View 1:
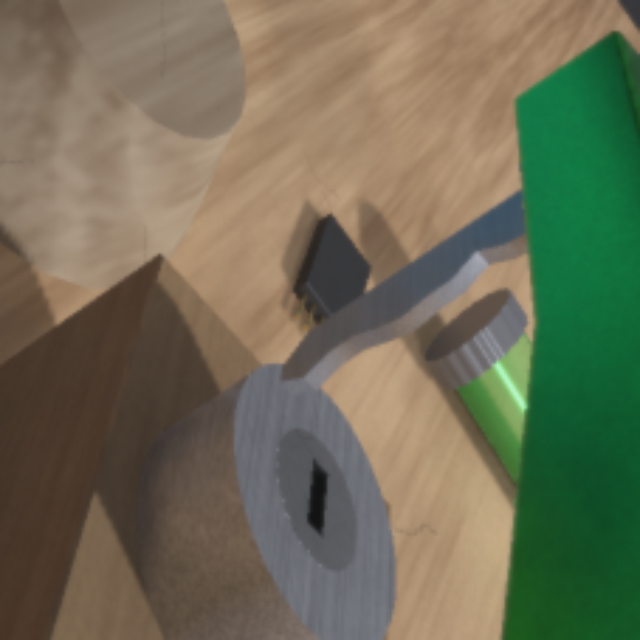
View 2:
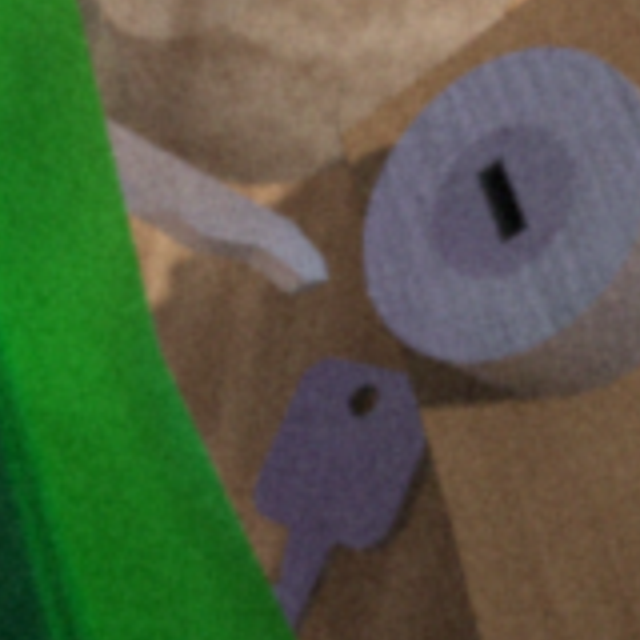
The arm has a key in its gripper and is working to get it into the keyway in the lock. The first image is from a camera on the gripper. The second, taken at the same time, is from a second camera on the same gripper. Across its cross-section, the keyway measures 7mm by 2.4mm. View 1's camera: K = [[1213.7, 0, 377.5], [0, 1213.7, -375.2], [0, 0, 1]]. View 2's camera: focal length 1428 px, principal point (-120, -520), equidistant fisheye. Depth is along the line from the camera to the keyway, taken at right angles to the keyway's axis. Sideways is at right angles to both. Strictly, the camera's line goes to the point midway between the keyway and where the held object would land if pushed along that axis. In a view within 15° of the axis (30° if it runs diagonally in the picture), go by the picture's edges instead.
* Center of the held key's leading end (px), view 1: (287, 380)
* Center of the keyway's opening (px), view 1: (317, 497)
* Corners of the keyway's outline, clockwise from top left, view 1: (313, 458), (327, 474), (322, 538), (306, 521)
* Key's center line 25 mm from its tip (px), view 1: (497, 240)
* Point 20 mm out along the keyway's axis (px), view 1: (479, 393)
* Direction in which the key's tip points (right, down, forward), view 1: [-0.78, 0.60, 0.14]
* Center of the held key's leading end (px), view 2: (315, 275)
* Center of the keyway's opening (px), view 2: (502, 200)
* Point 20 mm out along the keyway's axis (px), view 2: (347, 101)
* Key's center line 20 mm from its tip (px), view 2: (134, 179)
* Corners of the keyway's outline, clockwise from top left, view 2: (476, 174), (501, 157), (529, 227), (502, 245)
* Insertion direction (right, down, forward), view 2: [0.75, 0.61, 0.25]
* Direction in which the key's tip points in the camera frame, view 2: [0.75, 0.61, 0.25]
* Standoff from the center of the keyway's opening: 6.9 mm
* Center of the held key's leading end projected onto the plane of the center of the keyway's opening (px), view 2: (368, 301)
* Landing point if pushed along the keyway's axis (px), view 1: (232, 417)
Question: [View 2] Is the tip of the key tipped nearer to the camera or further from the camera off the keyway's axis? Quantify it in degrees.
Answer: 0 degrees
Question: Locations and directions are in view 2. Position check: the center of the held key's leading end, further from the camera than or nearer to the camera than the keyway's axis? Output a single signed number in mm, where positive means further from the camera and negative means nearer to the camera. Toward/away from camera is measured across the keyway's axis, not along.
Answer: +6.1
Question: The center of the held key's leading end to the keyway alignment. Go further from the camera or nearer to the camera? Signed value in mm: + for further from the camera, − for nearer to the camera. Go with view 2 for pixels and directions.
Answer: -6.1
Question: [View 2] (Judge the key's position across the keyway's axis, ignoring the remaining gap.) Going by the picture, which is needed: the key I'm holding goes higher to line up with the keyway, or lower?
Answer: higher
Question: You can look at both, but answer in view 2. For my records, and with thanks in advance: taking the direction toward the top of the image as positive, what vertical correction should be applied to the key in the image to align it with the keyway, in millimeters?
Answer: +11.4 mm
